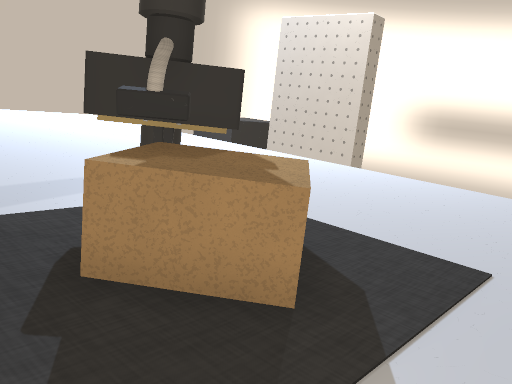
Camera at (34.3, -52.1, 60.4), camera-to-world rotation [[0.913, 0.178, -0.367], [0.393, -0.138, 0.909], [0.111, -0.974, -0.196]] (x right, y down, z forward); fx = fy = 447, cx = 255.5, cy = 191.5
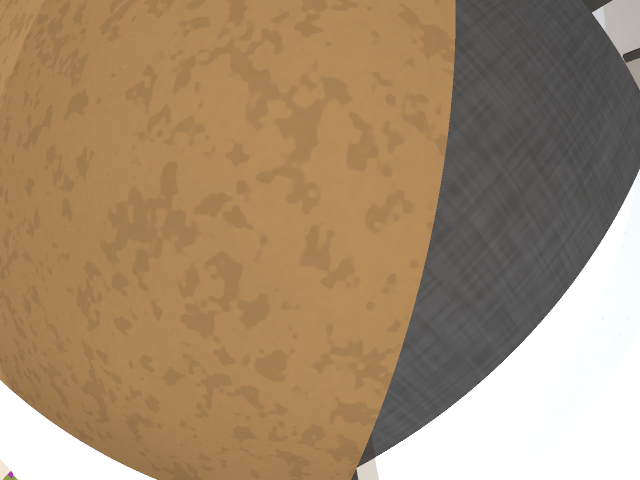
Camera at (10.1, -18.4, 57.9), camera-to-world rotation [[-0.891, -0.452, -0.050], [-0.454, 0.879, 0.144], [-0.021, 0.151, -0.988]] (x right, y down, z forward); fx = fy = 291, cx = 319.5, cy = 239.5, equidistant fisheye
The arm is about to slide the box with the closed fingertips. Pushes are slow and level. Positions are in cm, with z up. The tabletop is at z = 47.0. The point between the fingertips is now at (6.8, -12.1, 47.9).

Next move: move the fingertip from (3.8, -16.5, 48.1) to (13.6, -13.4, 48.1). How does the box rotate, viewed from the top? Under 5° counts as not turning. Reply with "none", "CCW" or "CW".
CW
